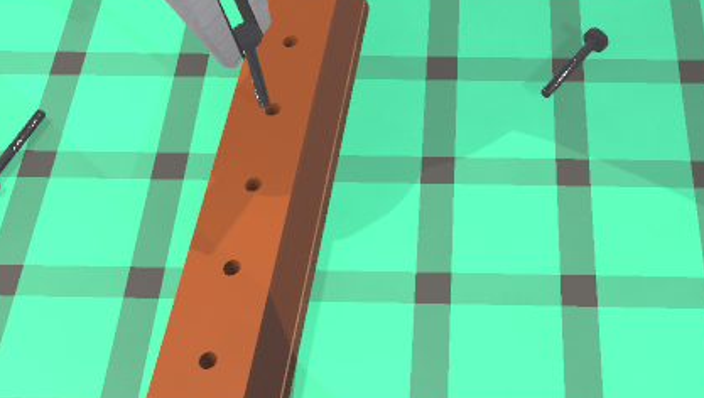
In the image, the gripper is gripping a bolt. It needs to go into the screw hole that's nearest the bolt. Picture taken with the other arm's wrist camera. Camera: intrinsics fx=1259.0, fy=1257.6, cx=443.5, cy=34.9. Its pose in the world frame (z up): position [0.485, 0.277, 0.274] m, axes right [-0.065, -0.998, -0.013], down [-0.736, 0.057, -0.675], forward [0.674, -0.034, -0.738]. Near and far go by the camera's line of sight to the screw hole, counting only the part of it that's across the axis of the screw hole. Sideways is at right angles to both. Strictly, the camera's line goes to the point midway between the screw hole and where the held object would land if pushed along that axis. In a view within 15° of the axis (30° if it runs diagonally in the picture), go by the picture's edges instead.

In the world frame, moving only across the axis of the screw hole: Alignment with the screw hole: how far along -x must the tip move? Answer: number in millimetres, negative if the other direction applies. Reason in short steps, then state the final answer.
Move right ≈ 1.3 mm, along [0.35, -0.92, 0.16]
Move farther from the camera ≈ -1.6 mm, along [0.94, 0.34, -0.09]
x: 1.3 × 0.35 + -1.6 × 0.94 = -1.0 mm
So: 1.0
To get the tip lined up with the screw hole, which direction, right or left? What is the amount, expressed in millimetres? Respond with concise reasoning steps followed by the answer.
Tip at x=264, y=103, screw hole at x=272, y=109
Gap along the axis ≈ 1.6 mm
Pushed straight in, it lands at x=266, y=107
Its miss has a component of 5.2 px left
Scale that way ≈ 3.92 px/mm
Offset = 5.2 / 3.92 = 1.3 mm
So: right, 1.3 mm
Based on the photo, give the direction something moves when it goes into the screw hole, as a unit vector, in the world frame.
[-0.03, -0.18, -0.98]
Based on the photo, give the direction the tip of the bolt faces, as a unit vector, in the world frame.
[-0.01, -0.05, -1.00]
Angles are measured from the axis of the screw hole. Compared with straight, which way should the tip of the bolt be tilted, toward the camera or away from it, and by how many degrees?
Toward the camera, 4°
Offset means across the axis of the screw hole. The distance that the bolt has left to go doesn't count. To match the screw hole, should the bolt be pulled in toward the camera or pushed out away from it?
Pulled in
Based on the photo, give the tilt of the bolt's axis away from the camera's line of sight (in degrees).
41 degrees
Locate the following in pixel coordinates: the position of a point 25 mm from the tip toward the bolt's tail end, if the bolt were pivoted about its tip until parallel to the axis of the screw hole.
x=234, y=38
